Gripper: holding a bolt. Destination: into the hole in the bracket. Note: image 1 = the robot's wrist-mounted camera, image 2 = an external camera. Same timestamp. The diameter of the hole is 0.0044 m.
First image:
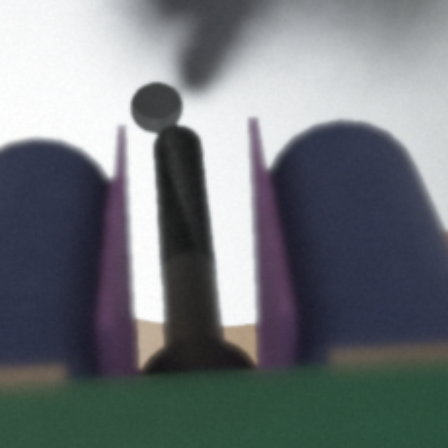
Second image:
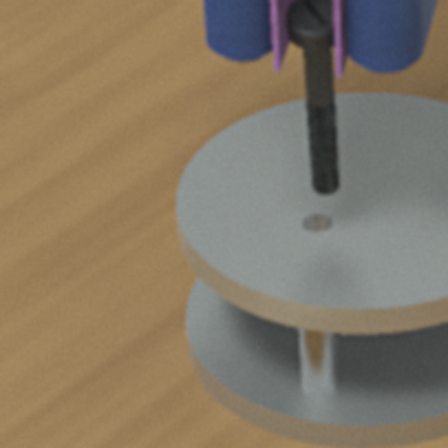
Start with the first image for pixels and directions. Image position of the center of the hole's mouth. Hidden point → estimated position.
(156, 108)
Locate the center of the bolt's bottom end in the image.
(177, 145)
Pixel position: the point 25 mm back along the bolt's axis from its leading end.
(195, 349)
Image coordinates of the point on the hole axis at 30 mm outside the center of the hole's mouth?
(154, 246)
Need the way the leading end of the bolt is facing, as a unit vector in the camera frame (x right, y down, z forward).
[-0.09, -0.37, 0.93]
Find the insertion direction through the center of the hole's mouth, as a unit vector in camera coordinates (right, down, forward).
[-0.05, -0.16, 0.99]
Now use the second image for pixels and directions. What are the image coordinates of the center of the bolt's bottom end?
(325, 185)
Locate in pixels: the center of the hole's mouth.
(317, 223)
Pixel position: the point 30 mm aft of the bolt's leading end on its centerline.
(315, 23)
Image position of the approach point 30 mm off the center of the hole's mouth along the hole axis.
(309, 34)
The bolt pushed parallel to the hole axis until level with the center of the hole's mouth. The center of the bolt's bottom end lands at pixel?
(327, 228)
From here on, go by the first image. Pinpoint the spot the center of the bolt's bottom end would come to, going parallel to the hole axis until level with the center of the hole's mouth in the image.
(176, 118)
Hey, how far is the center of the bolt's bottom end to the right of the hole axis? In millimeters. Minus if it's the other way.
2
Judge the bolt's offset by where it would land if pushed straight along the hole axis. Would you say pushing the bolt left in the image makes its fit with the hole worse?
No
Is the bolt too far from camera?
Yes
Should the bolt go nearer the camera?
Yes
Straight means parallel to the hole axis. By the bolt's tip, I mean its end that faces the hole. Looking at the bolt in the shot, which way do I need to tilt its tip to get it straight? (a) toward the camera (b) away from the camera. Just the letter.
b
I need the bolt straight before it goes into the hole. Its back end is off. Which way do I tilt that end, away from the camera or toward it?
Toward the camera.
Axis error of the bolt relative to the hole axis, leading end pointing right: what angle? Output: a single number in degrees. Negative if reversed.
-2
